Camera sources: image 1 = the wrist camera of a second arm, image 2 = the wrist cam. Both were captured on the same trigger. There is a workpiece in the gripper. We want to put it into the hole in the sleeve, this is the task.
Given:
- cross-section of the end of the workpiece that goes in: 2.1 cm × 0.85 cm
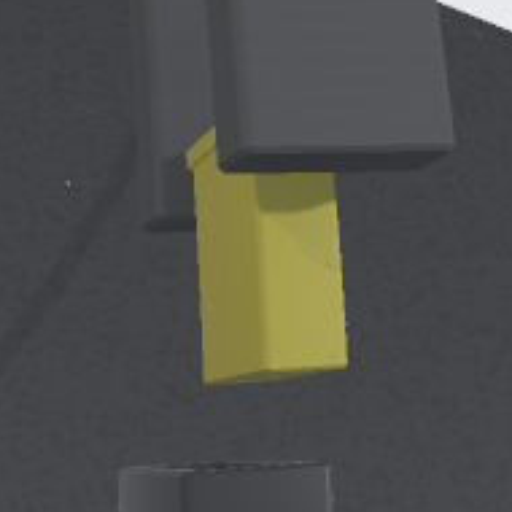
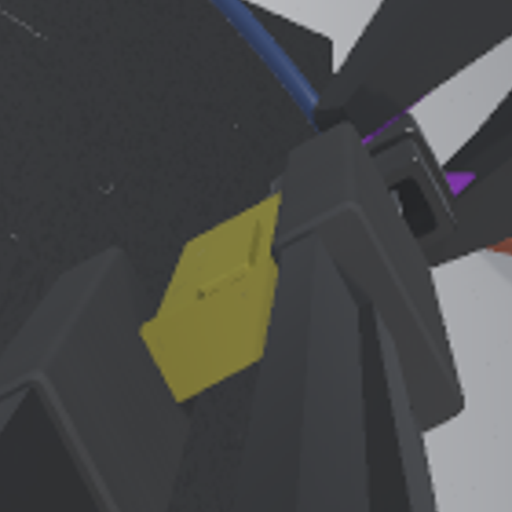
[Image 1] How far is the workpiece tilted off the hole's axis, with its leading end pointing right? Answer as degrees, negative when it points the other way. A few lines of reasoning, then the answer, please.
Leading end at [271, 377]
20 mm back along its center line: [259, 180]
If it were straight, that would be at [258, 180]
The difference has a component of 0.7 px right
At about 9.68 px/mm, that's 0.7 / 9.68 = 0.1 mm
Its tail end leans asin(0.1 / 20) = 0° that way
So: 0
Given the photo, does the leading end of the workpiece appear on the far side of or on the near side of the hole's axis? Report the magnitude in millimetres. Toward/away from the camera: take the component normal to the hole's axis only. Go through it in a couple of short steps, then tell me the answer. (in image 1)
Image 1: leading end at [271, 377], hole at [216, 465]
Image 2: leading end at [263, 235], hole at [363, 234]
Let g be the gap along the axis, d the offset away from image 1's camera, and s the offset to the right in image 1
s ≈ 5.5 mm
In image 1 it looks 8.4 mm out along the axis: 1.0 g + 0.03 d = 8.4
In image 2 it looks -14.0 mm across the axis (right is positive): -1.0 d - 0.09 s = -14.0
Solving: g = 8.0 mm, d = 13.5 mm
So: 13.5 mm to the far side
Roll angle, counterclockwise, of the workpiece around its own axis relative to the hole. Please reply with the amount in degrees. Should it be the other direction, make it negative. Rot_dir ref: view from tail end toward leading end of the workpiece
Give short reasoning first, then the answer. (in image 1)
Across its leading end, its midline runs from [230, 379] to [310, 374]
Matched to the hole, that would run from [230, 379] to [310, 374]
So it's rolled about 0°
So: 0
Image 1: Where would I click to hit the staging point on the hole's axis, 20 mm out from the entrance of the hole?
[206, 244]
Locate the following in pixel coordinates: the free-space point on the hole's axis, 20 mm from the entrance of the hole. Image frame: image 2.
[370, 293]
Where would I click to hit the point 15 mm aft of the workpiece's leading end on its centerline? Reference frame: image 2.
[254, 280]
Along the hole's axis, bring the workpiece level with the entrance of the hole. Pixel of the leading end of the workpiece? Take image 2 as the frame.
[267, 215]
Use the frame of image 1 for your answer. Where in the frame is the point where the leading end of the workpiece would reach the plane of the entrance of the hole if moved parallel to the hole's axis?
[274, 457]
